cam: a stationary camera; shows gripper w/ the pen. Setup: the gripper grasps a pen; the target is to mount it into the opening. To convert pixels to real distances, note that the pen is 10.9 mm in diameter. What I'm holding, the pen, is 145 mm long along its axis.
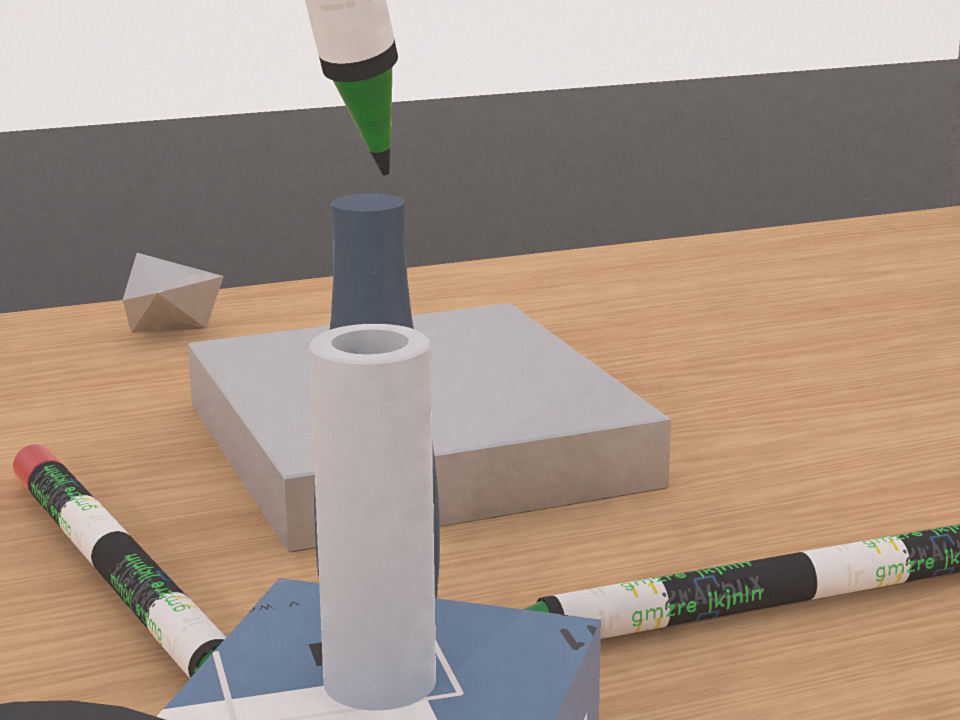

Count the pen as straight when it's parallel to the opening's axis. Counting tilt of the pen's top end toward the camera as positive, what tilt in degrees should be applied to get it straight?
-16°
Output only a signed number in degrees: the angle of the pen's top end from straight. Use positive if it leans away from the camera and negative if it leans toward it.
-16
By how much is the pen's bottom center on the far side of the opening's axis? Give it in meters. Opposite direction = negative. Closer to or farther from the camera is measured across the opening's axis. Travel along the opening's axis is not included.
0.002
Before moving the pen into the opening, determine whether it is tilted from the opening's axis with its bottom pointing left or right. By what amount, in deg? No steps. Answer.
10° right
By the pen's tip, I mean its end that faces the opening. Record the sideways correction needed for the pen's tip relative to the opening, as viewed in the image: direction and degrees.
Left, 10°
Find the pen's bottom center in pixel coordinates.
(385, 173)
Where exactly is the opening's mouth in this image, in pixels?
(370, 341)
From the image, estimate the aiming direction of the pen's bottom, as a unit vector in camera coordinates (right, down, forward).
[0.17, 0.80, 0.58]
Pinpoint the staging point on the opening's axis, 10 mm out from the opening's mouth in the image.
(368, 277)
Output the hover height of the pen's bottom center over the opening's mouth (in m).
0.025
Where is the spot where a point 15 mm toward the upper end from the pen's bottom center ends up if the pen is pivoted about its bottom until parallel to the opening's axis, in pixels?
(383, 70)
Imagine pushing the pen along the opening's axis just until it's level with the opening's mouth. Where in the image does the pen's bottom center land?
(389, 337)
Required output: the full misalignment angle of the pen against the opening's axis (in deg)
19
